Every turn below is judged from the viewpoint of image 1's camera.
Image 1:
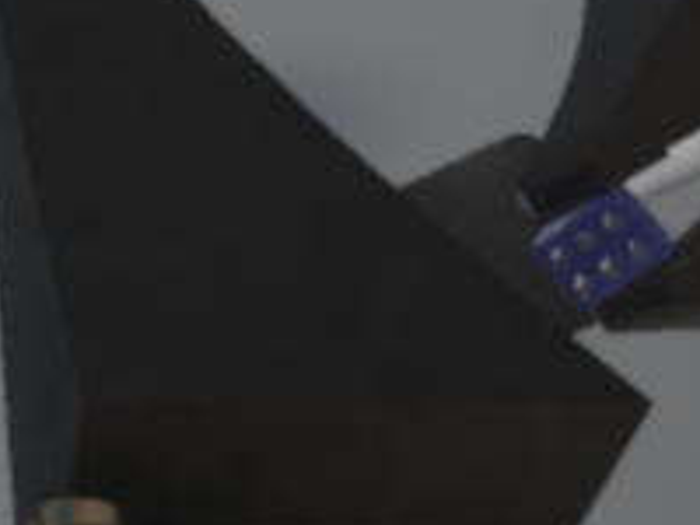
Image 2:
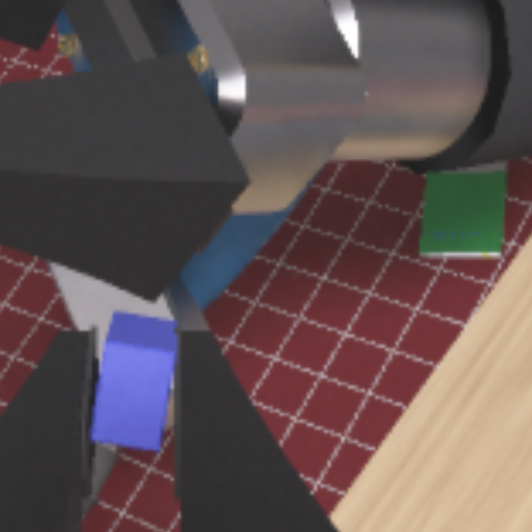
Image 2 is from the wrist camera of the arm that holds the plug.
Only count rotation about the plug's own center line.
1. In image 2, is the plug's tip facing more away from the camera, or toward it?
Away
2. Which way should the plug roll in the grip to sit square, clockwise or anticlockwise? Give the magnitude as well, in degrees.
Clockwise, 9 deg
